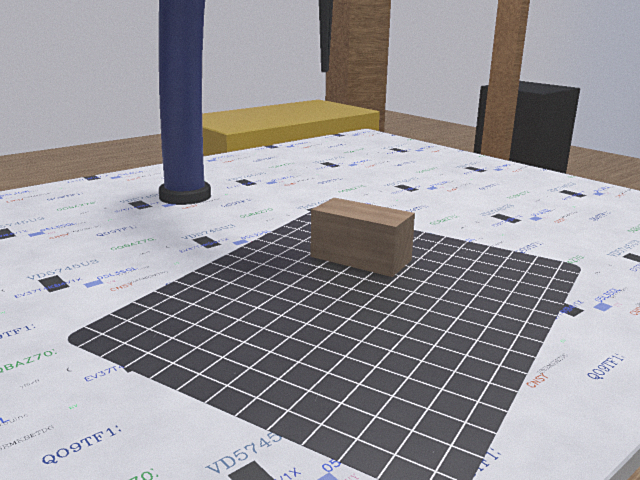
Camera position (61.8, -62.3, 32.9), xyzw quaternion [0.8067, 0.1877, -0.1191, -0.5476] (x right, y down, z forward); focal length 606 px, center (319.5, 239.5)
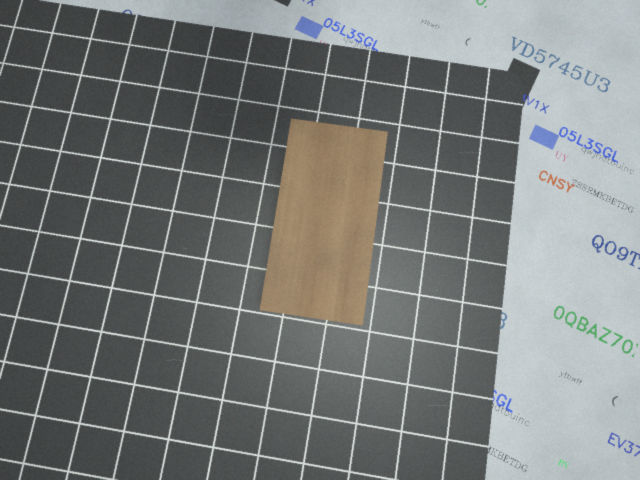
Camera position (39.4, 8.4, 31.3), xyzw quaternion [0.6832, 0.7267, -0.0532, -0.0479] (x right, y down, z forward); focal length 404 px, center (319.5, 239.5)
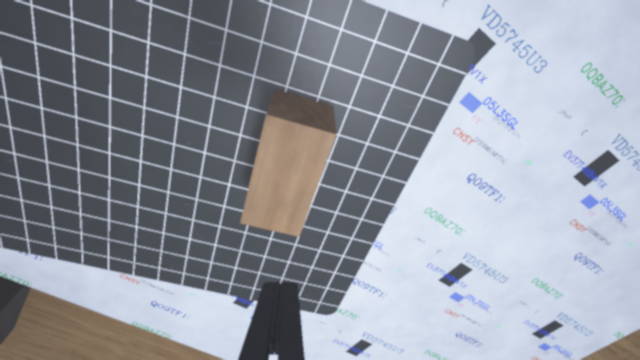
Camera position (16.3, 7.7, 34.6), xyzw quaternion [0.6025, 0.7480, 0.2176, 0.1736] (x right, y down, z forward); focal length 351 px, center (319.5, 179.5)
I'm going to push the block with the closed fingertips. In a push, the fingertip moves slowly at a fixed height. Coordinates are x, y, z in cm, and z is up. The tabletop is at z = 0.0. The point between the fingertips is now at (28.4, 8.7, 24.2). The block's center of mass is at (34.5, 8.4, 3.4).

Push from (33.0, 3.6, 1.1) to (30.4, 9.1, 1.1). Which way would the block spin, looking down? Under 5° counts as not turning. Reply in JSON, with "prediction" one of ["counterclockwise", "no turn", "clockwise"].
{"prediction": "clockwise"}
